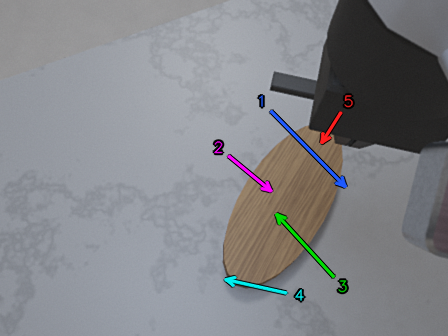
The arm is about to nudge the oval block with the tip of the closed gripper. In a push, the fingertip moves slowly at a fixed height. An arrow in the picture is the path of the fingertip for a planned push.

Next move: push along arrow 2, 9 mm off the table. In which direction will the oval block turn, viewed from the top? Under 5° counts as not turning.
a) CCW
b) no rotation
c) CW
b

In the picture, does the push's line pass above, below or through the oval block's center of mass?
Through it

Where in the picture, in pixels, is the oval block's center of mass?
(284, 202)

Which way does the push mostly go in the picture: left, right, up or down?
right

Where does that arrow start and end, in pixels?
From (229, 156) to (270, 190)
